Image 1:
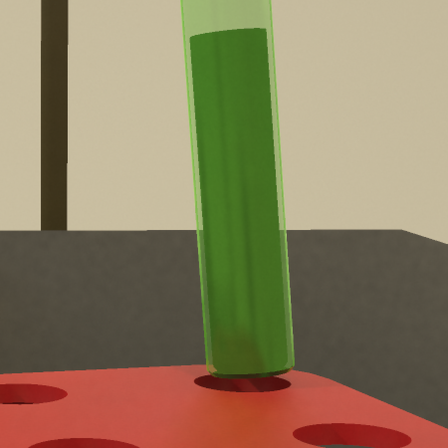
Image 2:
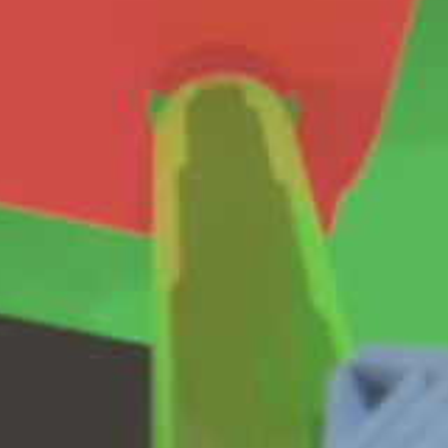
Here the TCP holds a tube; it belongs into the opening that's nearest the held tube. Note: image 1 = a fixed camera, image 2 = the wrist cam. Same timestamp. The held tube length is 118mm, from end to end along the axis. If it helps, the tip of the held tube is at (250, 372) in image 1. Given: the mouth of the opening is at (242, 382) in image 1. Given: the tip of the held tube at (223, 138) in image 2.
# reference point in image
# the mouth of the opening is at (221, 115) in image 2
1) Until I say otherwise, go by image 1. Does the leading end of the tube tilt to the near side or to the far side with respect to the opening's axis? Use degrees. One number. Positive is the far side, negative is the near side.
-2
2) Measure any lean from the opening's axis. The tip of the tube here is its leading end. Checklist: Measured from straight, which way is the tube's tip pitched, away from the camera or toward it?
The tip is pitched 2° toward the camera.
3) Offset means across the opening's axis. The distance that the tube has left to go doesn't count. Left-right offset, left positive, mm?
-1.6 mm
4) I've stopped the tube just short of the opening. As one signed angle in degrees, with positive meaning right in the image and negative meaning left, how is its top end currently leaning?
-5°
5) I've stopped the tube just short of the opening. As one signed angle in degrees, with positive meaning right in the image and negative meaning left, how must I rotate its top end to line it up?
5°
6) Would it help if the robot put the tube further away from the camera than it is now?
No
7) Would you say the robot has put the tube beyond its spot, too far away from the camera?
Yes
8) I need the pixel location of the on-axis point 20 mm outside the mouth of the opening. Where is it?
(244, 280)
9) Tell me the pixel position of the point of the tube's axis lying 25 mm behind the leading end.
(242, 244)
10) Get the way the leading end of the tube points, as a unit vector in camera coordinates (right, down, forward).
[0.09, 0.99, 0.11]
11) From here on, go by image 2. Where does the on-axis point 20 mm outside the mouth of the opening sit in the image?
(214, 177)
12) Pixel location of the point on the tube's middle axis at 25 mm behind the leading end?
(232, 208)
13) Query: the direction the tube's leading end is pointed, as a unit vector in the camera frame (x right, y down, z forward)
[-0.10, -0.33, 0.94]
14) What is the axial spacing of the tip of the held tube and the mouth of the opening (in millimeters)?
1.8
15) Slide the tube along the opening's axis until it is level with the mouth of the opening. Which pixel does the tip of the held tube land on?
(224, 132)
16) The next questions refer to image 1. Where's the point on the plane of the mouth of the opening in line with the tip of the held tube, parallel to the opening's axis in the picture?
(250, 381)
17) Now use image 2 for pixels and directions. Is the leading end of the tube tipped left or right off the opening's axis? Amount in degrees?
4° left
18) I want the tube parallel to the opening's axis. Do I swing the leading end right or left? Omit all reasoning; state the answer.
right
